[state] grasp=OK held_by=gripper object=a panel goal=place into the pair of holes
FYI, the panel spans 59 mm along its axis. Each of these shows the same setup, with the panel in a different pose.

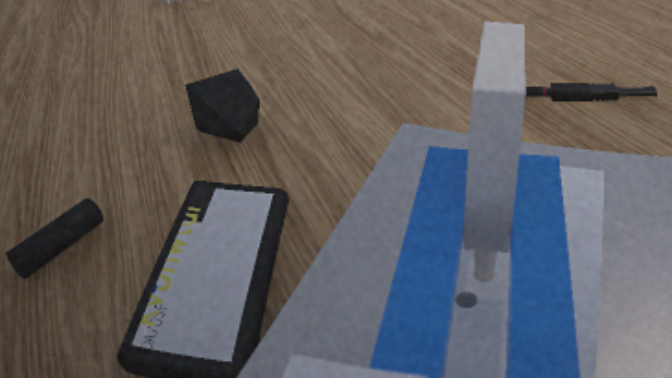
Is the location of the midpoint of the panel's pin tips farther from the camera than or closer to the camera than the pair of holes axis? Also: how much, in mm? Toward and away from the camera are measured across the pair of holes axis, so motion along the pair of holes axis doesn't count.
closer, 0.2 mm

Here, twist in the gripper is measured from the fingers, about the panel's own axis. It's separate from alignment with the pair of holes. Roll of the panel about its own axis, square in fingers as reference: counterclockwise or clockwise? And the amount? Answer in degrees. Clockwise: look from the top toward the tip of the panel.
0°

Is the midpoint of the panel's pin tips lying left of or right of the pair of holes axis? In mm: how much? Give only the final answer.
right, 2.2 mm

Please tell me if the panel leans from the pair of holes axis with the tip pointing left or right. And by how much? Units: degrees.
0°
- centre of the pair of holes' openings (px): (476, 267)
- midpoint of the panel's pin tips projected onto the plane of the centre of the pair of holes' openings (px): (484, 268)

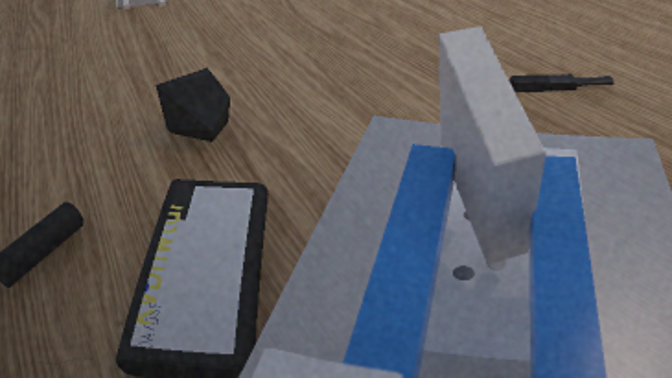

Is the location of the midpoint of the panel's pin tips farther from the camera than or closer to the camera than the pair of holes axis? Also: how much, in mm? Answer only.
closer, 0.2 mm

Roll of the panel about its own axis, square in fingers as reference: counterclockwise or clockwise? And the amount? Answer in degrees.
counterclockwise, 23°

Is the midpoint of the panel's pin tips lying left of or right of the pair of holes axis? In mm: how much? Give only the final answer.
right, 3.0 mm

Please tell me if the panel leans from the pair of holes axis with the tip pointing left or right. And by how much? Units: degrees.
right, 1°
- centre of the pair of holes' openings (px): (468, 242)
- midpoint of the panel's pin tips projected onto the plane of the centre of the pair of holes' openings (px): (478, 243)

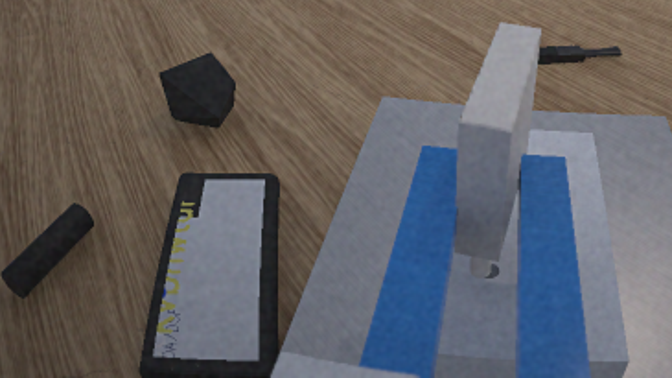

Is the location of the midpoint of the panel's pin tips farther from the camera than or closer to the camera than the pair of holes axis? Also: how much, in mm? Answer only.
closer, 3.6 mm

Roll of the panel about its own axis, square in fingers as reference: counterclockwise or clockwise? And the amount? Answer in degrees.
clockwise, 9°

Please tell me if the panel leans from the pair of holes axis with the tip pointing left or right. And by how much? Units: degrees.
0°
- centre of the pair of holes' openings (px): (490, 237)
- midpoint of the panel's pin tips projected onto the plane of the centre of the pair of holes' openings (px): (490, 245)

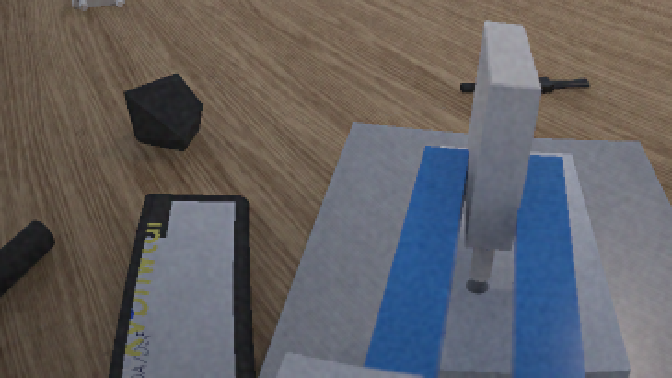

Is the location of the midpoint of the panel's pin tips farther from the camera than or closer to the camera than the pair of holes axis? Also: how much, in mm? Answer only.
closer, 2.3 mm

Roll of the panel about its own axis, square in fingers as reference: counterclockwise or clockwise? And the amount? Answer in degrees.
counterclockwise, 5°

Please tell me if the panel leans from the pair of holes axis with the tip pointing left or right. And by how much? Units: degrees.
left, 2°
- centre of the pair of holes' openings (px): (477, 253)
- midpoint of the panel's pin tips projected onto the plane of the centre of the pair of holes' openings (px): (476, 258)

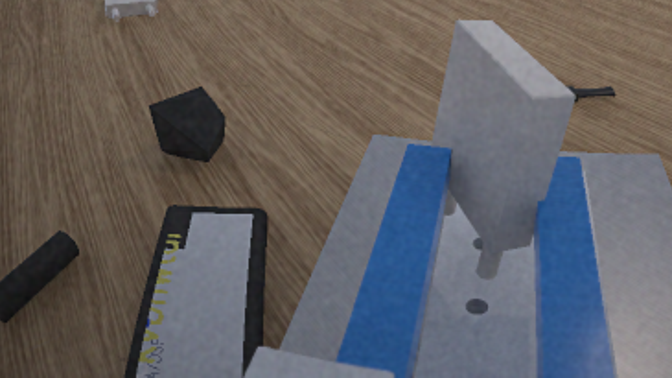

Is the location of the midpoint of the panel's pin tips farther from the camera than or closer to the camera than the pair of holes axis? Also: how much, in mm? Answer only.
0.0 mm

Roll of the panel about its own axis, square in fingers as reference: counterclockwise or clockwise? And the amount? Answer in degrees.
counterclockwise, 29°

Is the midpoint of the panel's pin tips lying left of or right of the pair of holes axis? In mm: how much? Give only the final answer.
left, 4.9 mm

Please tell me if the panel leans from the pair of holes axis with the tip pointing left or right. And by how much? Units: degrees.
left, 8°
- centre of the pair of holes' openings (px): (479, 273)
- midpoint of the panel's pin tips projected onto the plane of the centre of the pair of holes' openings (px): (462, 272)

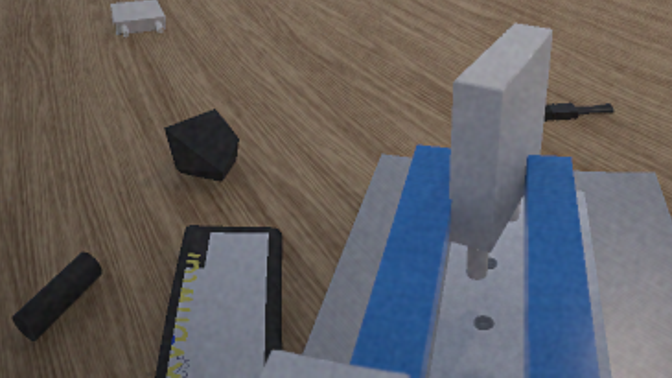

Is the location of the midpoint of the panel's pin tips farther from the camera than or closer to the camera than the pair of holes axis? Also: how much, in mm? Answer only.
closer, 6.8 mm

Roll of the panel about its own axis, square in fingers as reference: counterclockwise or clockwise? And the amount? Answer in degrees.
clockwise, 17°

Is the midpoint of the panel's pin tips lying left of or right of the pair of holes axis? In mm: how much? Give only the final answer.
right, 1.2 mm

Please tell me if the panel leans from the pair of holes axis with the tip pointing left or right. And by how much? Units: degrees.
right, 1°
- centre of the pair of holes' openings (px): (485, 291)
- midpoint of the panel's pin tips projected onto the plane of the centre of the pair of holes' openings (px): (488, 307)

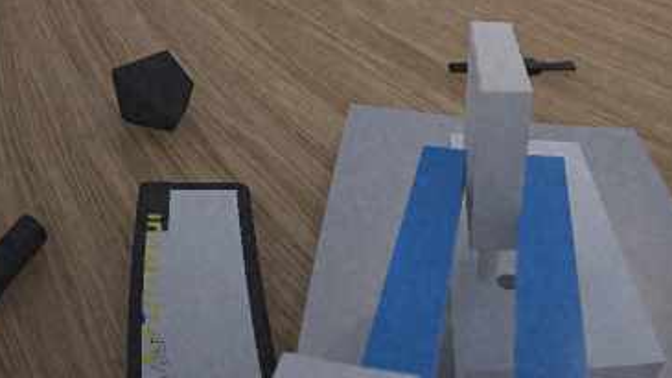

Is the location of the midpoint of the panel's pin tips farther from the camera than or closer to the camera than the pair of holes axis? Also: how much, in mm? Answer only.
closer, 3.0 mm

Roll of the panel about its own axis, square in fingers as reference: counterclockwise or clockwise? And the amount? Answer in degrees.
counterclockwise, 7°

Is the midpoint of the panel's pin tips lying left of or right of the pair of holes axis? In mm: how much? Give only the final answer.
left, 5.7 mm

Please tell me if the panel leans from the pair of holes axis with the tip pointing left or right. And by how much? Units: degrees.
right, 6°
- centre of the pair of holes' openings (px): (502, 247)
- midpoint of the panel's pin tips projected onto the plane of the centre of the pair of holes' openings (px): (481, 250)

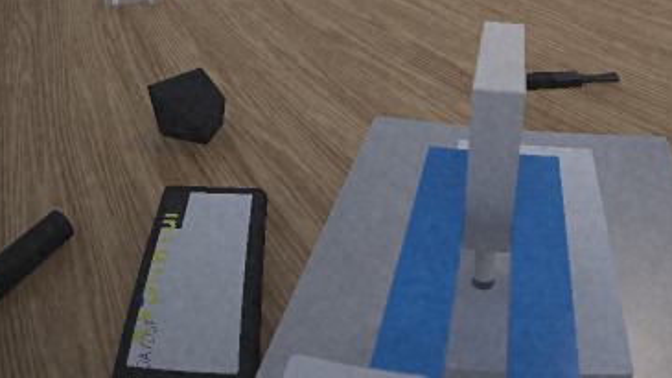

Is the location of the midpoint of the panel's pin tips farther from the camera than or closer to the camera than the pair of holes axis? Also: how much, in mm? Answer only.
0.0 mm

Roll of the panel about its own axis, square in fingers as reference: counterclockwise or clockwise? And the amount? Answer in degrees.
0°

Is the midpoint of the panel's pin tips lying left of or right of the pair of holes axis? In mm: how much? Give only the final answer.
0.0 mm

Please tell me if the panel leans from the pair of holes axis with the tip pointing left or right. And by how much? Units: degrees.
0°
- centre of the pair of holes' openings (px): (485, 249)
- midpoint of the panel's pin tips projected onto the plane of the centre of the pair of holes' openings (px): (485, 249)
